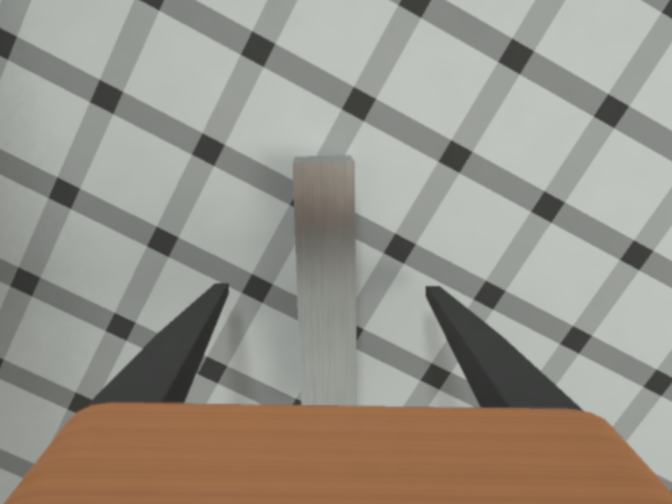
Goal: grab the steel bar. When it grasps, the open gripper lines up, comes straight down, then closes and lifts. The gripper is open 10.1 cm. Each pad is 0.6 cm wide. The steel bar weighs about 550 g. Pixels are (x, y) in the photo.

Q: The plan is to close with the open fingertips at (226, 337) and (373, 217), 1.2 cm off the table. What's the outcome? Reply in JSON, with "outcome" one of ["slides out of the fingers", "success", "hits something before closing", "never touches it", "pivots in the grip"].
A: {"outcome": "pivots in the grip"}
